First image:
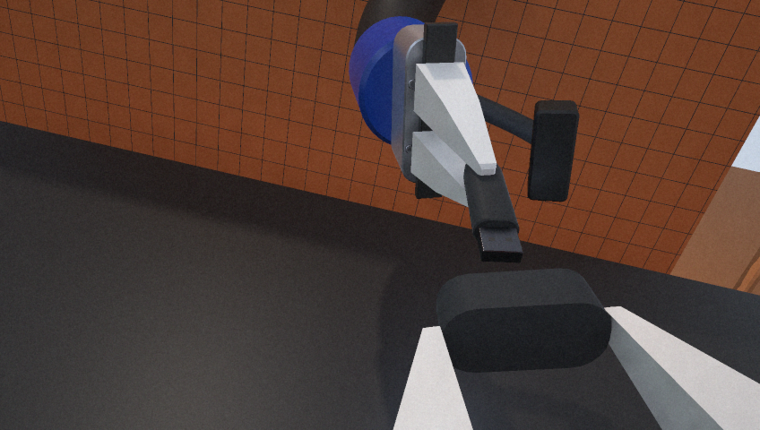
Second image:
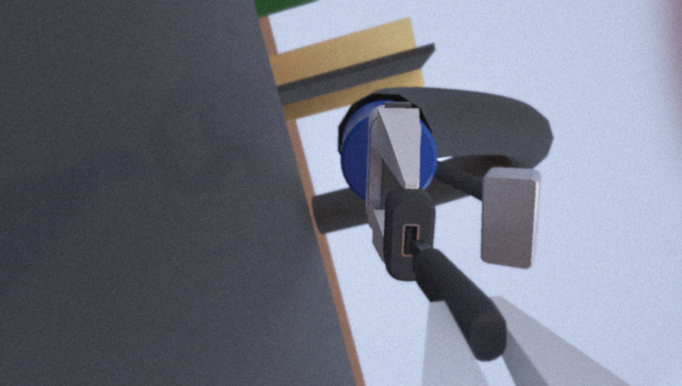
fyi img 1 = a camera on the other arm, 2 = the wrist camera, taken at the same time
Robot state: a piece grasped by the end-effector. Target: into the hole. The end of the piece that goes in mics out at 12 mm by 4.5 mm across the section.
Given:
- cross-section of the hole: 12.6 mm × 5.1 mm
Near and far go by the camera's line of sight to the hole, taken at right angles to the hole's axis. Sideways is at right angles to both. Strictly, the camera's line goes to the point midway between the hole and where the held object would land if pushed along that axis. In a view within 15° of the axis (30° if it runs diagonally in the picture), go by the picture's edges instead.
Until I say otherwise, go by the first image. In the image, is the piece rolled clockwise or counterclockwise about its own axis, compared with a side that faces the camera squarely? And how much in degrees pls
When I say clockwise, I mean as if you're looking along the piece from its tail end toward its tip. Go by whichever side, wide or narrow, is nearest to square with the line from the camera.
counterclockwise, 19 deg

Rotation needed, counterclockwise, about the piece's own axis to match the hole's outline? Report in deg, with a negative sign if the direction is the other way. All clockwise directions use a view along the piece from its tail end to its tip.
-5

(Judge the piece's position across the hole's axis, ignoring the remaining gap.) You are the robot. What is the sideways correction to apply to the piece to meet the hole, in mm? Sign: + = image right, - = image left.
-2.1 mm

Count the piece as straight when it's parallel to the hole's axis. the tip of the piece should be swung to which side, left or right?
right

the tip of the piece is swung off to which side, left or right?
left

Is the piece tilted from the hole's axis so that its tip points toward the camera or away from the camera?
away

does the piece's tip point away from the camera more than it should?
yes

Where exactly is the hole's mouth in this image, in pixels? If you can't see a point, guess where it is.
x=510, y=297

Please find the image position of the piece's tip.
x=502, y=257

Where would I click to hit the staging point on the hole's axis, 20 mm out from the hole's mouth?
x=494, y=256

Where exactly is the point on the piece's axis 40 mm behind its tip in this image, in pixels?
x=485, y=185

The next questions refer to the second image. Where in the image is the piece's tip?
x=417, y=255

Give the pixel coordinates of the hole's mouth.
x=410, y=240

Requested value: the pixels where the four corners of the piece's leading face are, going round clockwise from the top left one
x=411, y=240, x=423, y=238, x=424, y=270, x=412, y=271

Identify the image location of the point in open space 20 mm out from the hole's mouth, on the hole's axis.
x=417, y=261

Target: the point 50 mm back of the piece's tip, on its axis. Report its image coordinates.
x=483, y=331

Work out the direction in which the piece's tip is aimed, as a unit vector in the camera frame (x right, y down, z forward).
[-0.13, -0.21, 0.97]

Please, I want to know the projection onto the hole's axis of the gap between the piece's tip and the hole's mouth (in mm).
19.4 mm

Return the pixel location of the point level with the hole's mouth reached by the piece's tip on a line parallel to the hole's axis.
x=410, y=235

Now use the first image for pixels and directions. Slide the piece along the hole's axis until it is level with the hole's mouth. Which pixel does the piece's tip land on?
x=518, y=296

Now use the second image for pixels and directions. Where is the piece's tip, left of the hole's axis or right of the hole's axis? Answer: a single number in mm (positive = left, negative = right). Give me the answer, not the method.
-0.8

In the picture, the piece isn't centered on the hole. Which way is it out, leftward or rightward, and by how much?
Rightward, 0.8 mm
